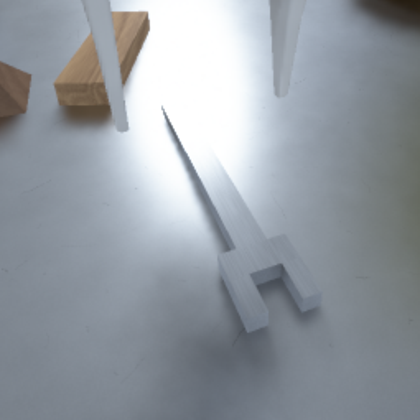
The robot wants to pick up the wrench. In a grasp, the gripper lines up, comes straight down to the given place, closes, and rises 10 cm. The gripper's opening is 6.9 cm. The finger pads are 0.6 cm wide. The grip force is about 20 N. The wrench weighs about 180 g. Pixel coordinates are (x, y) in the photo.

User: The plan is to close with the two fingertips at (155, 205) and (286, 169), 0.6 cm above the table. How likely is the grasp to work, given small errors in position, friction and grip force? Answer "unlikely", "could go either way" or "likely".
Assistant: could go either way
